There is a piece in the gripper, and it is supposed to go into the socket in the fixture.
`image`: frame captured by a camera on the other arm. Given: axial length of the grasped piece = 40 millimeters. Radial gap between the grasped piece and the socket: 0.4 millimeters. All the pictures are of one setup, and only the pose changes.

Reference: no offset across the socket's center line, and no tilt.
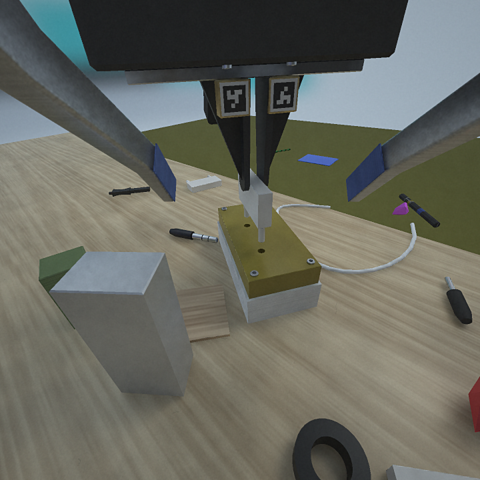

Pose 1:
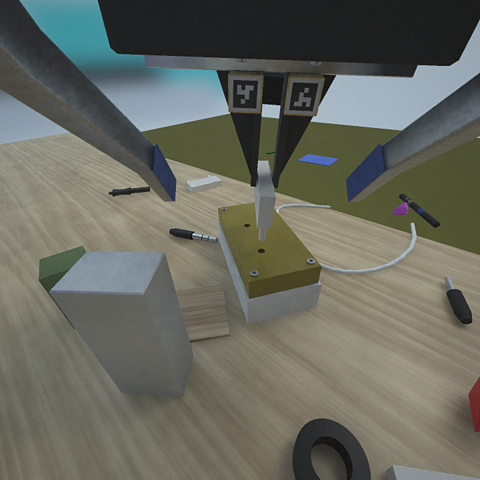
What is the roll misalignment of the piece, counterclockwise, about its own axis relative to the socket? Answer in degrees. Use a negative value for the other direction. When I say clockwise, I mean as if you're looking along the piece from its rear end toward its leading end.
-15
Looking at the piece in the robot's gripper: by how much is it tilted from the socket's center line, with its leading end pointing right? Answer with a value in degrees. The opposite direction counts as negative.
-4
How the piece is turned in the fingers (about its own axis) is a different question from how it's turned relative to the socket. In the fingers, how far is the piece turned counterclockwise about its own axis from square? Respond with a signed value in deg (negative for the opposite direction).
5
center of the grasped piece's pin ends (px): (259, 223)
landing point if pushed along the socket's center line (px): (259, 236)
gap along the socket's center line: 12.5 mm

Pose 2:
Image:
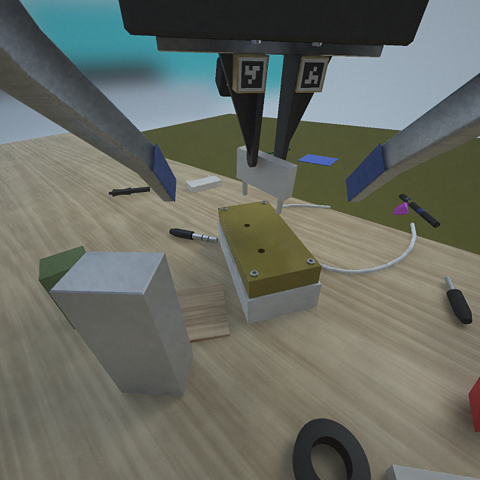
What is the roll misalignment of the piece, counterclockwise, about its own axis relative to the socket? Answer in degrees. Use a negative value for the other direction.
29
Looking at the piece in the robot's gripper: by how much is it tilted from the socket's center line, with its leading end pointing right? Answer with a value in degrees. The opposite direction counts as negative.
-4
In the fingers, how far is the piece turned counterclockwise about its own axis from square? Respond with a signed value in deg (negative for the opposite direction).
29
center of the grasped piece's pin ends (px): (260, 203)
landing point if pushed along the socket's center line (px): (260, 223)
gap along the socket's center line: 19.7 mm

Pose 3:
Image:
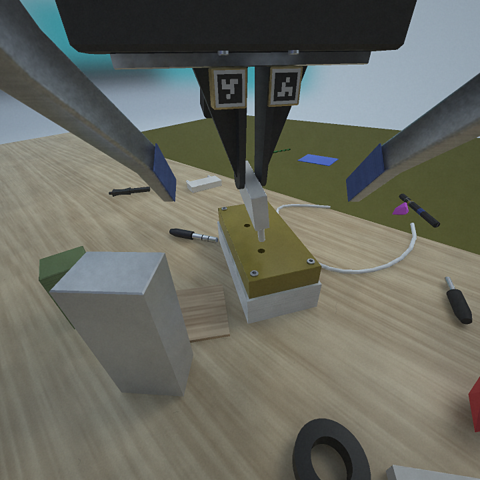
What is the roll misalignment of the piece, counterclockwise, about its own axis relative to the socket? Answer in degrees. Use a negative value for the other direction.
-4
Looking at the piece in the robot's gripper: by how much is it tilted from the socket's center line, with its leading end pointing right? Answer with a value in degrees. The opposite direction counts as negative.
6
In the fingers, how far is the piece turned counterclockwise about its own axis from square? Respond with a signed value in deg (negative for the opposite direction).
-3
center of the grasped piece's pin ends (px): (255, 224)
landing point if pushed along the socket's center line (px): (255, 239)
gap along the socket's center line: 14.4 mm

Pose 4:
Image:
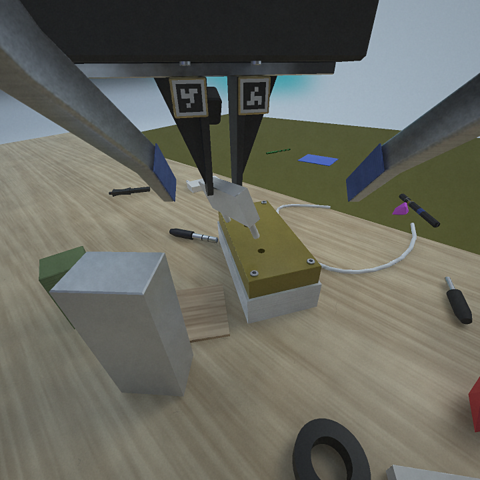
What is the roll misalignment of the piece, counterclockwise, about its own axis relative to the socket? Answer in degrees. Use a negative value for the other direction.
21
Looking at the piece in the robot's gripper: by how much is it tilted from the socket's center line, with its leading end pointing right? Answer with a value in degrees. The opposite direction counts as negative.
19
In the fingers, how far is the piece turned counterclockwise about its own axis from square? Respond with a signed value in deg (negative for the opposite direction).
21
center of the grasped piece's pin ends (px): (241, 228)
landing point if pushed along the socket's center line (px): (242, 241)
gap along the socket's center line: 12.4 mm

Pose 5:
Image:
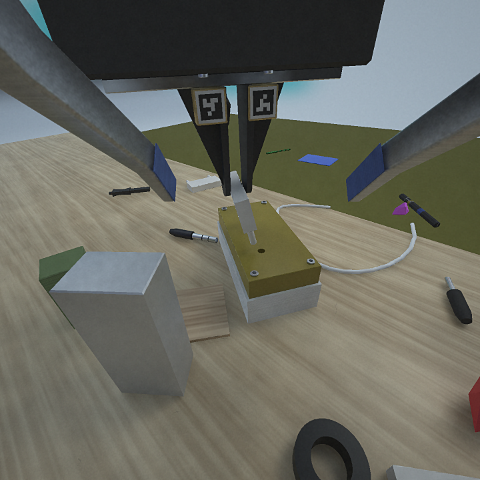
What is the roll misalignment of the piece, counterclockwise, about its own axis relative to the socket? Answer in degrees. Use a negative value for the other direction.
-5
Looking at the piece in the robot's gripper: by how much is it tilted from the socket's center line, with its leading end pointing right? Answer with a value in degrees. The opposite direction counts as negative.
13
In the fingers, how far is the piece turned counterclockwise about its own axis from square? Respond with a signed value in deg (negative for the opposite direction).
-5
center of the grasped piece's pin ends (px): (248, 229)
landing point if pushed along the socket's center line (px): (248, 236)
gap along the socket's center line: 6.8 mm
